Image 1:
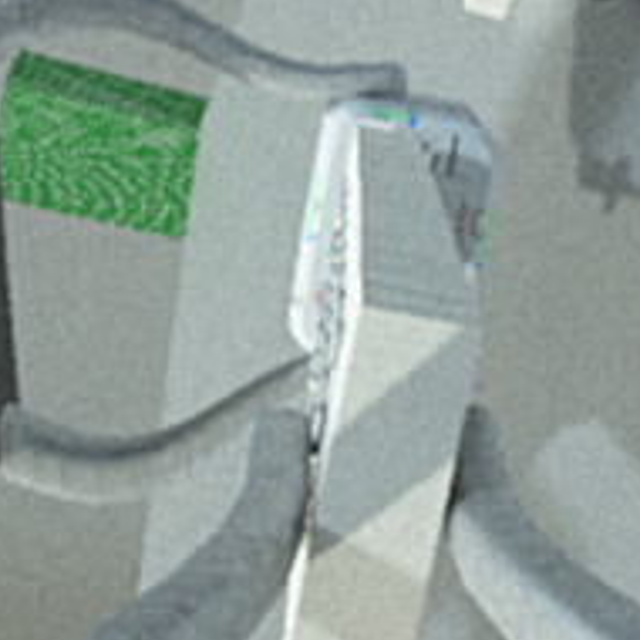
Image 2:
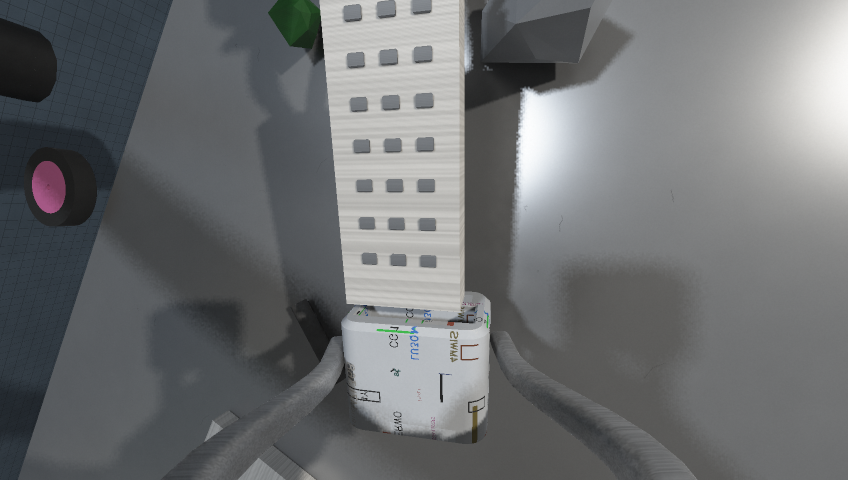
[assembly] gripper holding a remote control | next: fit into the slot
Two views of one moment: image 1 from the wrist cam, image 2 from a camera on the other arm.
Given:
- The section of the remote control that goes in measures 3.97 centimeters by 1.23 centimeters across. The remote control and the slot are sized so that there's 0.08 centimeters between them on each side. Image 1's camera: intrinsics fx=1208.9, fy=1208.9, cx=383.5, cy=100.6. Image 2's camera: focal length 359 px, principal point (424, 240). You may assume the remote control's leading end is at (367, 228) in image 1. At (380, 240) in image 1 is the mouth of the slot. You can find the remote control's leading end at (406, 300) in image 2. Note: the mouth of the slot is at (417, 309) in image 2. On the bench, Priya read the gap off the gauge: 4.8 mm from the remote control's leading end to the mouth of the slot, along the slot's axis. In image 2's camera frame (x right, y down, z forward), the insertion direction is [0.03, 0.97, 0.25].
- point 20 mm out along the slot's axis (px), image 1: (384, 267)
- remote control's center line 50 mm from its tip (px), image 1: (371, 304)
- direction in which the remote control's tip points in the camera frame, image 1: [-0.02, -0.13, 0.99]
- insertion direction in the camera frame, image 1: [-0.04, -0.13, 0.99]
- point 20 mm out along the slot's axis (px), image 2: (415, 256)
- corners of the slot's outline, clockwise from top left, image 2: (369, 298), (475, 304), (472, 322), (356, 313)
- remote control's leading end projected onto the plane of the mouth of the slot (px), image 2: (406, 312)
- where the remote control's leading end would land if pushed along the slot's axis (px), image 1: (367, 222)
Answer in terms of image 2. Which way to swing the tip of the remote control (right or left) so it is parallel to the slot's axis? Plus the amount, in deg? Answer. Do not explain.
0°
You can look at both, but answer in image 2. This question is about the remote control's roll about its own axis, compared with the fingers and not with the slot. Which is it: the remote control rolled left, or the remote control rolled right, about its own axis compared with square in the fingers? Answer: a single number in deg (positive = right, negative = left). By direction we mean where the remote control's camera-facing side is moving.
-12
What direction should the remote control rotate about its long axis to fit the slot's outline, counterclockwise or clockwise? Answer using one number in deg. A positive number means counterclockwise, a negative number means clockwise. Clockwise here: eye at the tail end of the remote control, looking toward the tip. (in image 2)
1
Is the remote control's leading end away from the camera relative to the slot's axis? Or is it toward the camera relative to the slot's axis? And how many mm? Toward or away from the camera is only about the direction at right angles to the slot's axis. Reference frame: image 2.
toward, 2.5 mm
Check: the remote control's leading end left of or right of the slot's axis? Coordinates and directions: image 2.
left
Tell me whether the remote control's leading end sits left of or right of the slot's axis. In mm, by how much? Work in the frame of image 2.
left, 3.8 mm
